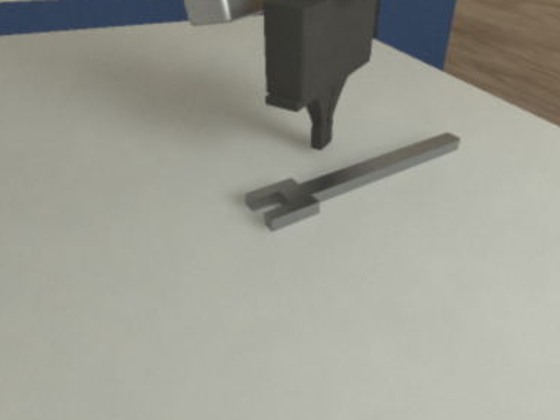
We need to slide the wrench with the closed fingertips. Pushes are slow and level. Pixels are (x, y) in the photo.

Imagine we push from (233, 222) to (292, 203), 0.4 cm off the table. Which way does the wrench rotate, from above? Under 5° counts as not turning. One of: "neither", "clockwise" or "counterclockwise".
neither
